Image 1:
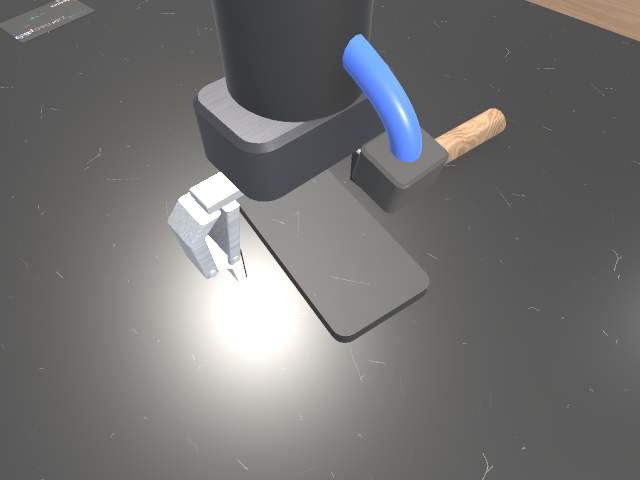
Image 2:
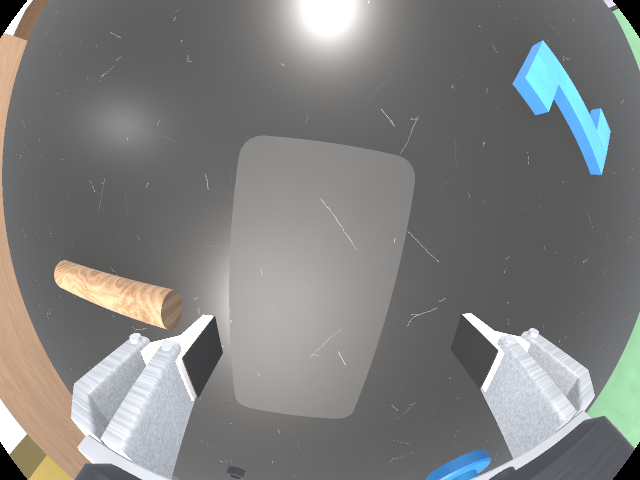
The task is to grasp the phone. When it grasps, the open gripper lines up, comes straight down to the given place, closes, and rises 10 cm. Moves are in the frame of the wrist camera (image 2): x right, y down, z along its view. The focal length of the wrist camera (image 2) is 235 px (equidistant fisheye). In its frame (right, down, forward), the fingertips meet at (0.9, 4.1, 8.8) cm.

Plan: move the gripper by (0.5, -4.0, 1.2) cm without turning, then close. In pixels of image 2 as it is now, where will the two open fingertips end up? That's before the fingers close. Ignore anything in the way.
(235, 241) and (456, 243)

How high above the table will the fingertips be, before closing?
0.6 cm

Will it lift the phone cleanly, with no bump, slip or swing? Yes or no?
No

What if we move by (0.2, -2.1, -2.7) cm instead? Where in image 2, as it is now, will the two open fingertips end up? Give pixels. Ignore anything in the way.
(182, 305) and (504, 301)

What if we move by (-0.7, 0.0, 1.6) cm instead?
(218, 322) and (427, 323)

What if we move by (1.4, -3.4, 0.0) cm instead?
(246, 255) and (485, 255)
